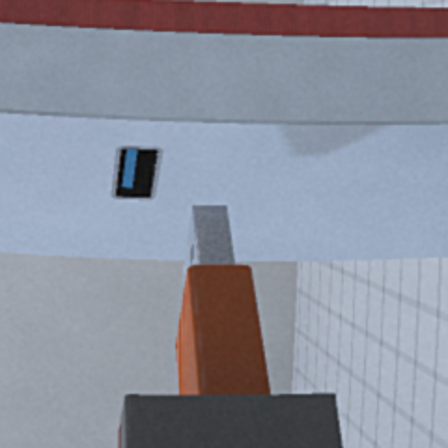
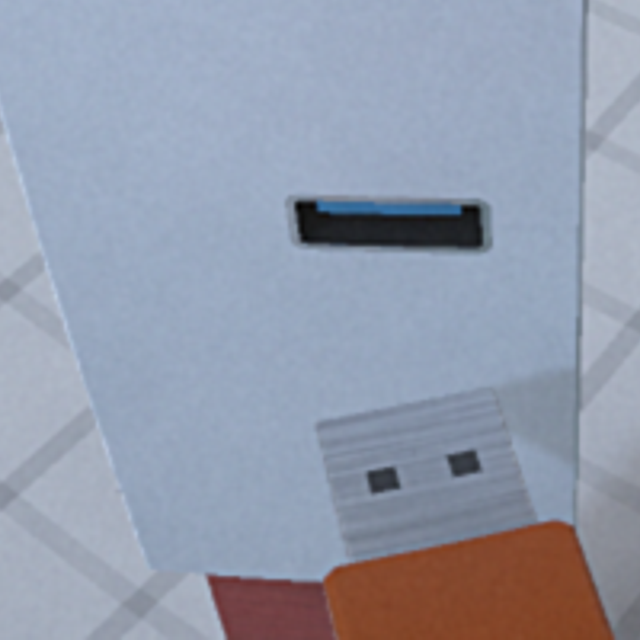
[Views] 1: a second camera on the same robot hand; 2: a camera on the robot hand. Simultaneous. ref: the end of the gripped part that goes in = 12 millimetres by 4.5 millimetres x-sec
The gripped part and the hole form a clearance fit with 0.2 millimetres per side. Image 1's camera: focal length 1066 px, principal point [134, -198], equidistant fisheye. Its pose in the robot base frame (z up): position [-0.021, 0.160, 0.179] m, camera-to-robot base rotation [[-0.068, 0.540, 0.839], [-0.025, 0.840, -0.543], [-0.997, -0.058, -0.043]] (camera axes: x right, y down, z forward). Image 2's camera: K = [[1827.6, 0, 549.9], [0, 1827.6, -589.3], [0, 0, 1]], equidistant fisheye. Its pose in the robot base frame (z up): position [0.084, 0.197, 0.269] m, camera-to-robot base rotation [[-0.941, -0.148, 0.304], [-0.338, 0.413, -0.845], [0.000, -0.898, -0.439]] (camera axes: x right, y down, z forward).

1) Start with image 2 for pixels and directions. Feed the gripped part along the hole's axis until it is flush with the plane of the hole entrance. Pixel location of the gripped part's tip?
[413, 299]
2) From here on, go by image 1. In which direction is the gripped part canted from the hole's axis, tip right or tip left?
left
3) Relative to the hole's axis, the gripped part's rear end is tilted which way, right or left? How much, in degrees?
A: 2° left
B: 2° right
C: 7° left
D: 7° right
B
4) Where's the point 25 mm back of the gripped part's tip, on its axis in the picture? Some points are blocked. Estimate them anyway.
[221, 389]
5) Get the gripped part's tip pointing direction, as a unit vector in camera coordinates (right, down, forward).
[-0.03, -0.37, 0.93]
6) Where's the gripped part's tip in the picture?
[204, 237]
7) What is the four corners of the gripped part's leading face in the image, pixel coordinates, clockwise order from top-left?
[191, 203], [227, 204], [216, 268], [182, 268]
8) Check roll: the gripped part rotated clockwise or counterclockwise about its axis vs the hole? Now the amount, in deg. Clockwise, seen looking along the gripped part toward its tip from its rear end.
0°
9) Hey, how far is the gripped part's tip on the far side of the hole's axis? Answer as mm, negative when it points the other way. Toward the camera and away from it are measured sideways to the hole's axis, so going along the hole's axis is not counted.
0
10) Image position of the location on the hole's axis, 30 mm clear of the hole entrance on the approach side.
[136, 378]
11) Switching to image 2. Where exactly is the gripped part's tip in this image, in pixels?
[405, 419]
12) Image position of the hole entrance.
[389, 224]
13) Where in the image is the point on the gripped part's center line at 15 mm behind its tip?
[461, 608]
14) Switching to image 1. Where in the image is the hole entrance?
[136, 173]
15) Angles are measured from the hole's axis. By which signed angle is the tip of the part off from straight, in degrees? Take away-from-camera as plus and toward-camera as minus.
+16°
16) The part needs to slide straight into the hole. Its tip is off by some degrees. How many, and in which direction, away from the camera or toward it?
16 degrees, away from the camera.
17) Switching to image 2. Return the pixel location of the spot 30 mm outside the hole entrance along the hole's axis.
[357, 618]
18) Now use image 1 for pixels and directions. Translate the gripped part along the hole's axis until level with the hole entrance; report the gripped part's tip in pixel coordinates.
[201, 171]
